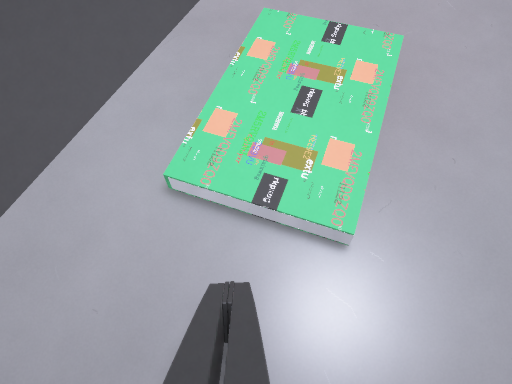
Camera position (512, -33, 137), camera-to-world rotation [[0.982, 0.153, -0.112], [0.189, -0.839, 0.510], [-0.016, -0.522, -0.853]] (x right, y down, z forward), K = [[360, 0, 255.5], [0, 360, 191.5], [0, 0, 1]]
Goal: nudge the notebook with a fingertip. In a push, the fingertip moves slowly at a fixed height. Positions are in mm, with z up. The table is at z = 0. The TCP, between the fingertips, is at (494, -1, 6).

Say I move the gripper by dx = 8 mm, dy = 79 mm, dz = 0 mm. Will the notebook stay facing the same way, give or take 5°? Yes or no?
Yes
